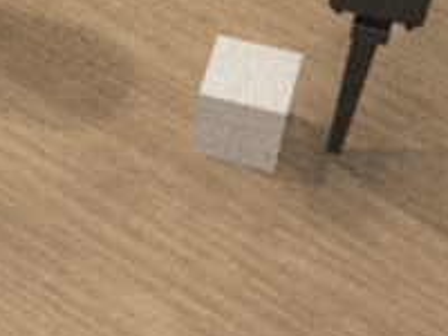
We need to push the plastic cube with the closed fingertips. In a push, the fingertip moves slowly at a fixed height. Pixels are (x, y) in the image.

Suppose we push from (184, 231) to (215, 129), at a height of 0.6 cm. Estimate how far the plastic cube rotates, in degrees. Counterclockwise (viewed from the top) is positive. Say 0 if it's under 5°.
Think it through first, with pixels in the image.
In the image, it goes mostly up.
The center of mass is at (245, 103). Projected to the push's height, it's at (242, 122).
The push's line passes left of the center of mass.
Pushing up, left of the center of mass, turns it clockwise.
Answer: -24
